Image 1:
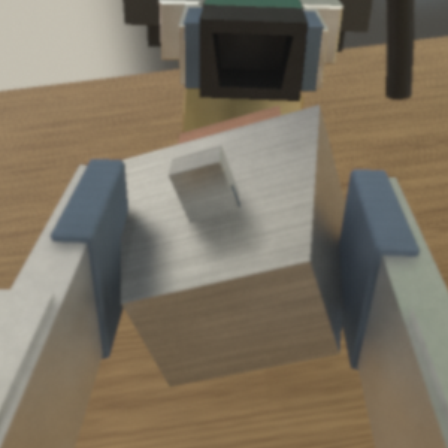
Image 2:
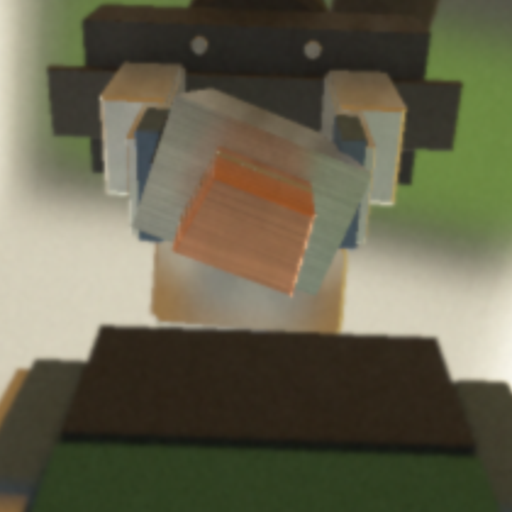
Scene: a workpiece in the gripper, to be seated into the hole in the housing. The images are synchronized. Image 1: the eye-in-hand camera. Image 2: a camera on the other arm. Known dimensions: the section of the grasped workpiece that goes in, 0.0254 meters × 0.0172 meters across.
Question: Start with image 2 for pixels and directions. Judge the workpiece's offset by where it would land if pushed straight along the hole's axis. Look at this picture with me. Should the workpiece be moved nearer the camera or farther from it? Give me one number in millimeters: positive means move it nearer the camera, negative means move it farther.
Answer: +1 mm
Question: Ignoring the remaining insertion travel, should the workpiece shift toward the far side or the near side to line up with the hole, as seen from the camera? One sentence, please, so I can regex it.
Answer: It should shift toward the near side.
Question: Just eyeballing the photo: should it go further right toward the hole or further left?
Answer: It should go further right.
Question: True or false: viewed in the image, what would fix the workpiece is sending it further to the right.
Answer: True
